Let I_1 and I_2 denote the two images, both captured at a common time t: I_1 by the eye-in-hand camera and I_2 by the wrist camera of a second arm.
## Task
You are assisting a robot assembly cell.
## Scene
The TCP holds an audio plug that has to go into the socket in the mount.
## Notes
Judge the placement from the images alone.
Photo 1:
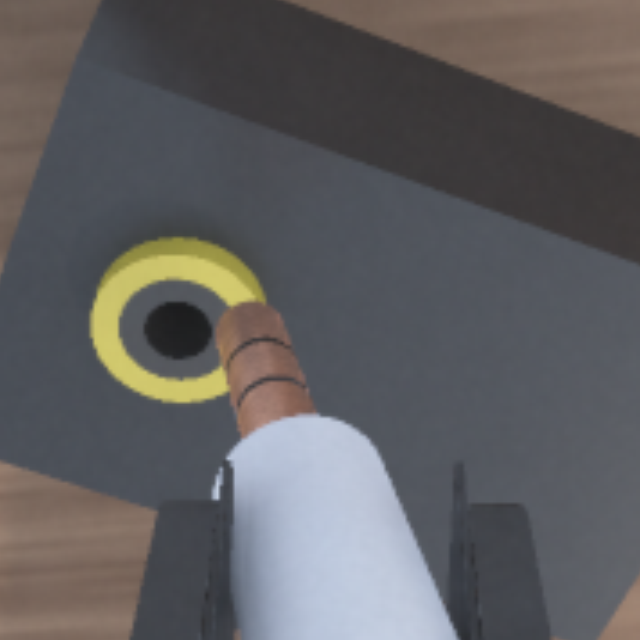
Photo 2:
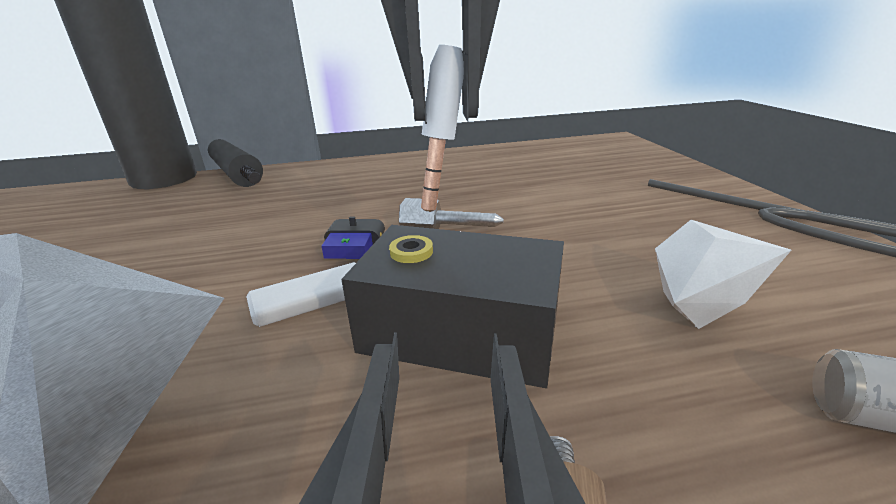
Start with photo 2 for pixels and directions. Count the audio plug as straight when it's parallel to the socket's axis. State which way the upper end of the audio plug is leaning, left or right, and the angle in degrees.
Right, 11 degrees
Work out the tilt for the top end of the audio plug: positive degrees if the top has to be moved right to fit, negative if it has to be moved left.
-11°
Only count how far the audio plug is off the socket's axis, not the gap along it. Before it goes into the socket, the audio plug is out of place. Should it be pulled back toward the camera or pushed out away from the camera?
Pulled back
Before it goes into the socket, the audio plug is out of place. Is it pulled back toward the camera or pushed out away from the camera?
Pushed out
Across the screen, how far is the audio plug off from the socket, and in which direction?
8.1 mm to the right
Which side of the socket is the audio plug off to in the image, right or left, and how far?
Right, 8.1 mm
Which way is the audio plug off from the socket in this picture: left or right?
right
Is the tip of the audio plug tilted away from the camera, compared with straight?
No
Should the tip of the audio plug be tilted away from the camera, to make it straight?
Yes
